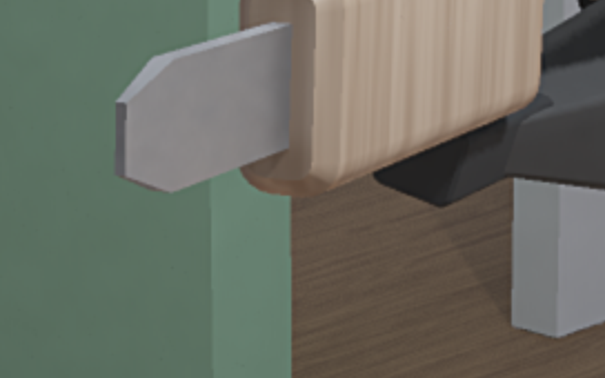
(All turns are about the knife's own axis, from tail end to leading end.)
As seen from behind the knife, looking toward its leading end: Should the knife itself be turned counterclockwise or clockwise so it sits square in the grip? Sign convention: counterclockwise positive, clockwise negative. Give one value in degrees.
16
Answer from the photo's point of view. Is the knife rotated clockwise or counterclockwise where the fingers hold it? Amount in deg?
counterclockwise, 16 degrees
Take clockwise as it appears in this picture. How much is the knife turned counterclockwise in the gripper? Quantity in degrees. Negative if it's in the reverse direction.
16
